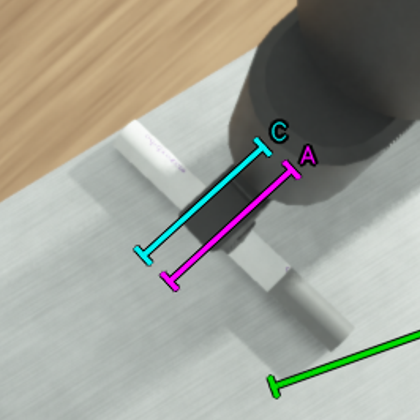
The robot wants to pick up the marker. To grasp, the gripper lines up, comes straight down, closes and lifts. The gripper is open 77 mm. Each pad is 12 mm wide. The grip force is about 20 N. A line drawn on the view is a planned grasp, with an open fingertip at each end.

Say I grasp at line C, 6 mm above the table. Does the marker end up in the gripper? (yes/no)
yes
